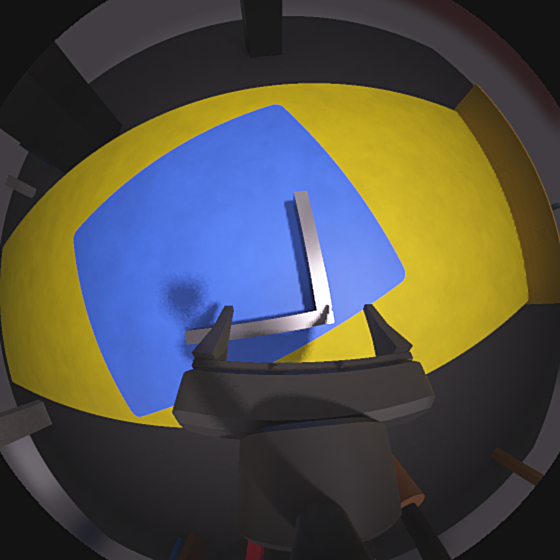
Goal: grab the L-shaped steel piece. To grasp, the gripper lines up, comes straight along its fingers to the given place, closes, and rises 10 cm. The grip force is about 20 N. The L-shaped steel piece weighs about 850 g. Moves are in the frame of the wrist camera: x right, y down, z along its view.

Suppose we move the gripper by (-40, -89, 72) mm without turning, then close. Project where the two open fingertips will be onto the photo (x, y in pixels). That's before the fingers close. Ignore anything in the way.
(214, 220) and (301, 218)

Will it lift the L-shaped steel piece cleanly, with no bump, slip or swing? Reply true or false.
false

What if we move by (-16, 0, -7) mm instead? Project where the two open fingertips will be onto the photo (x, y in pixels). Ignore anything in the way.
(210, 308) and (347, 308)

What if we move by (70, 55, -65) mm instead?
(349, 427) and (473, 388)

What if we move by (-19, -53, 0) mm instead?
(210, 237) and (340, 236)

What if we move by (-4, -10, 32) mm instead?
(237, 292) and (346, 291)
